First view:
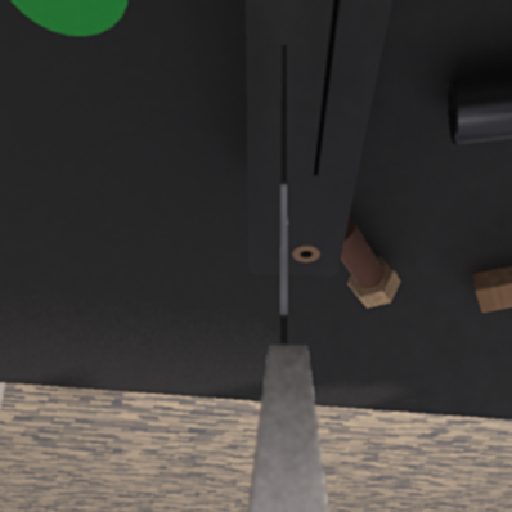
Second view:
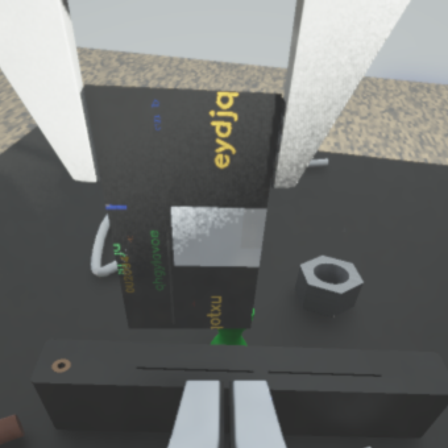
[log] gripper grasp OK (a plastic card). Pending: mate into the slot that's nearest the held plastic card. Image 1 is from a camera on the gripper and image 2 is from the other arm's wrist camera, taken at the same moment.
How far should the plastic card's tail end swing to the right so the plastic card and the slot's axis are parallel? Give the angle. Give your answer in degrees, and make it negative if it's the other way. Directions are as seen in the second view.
0

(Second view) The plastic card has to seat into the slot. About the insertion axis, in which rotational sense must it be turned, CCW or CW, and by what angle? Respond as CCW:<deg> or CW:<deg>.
CW:3

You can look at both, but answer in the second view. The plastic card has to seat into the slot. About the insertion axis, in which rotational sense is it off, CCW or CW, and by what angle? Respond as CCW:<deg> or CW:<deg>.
CCW:3

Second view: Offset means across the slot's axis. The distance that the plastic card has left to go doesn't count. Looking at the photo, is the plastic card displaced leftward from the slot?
Yes

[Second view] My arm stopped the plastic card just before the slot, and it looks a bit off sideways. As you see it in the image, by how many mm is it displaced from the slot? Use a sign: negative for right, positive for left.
+2.0 mm

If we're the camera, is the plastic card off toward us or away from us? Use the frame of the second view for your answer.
away from us

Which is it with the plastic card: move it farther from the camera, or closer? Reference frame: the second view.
Move it closer to the camera, 9.0 mm.
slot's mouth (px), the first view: (325, 90)
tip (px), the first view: (284, 156)
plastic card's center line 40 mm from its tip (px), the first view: (284, 322)
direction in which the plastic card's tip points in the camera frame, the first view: [0.00, -0.86, 0.51]
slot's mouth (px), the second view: (195, 369)
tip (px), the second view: (190, 328)
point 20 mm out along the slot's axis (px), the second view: (195, 338)
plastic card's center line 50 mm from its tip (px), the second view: (187, 218)
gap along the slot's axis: 17.6 mm
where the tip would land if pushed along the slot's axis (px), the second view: (190, 356)
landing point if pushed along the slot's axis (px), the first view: (285, 97)
